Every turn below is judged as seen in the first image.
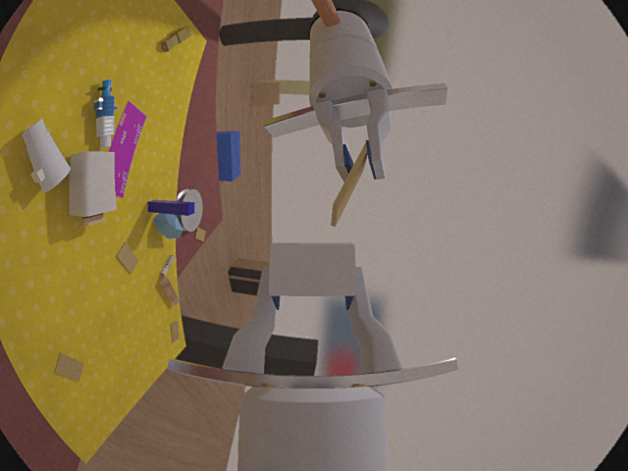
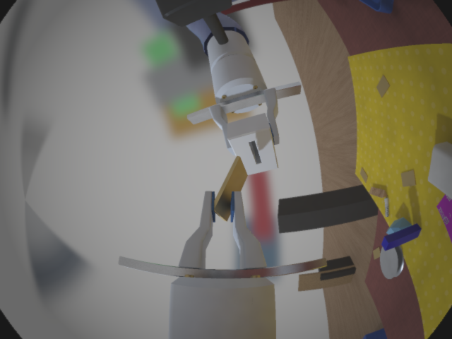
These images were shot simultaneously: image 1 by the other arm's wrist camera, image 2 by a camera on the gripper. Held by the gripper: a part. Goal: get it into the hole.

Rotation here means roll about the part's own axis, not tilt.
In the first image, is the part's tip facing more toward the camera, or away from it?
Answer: Toward

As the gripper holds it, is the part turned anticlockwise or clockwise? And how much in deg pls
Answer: 21° clockwise
